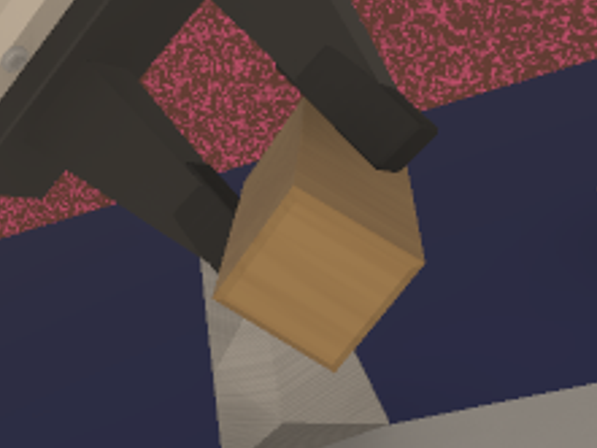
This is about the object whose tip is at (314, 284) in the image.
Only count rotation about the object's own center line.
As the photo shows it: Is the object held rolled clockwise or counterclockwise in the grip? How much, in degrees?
8 degrees counterclockwise
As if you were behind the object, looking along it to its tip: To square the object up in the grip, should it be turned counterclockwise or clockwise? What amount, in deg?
8 degrees counterclockwise
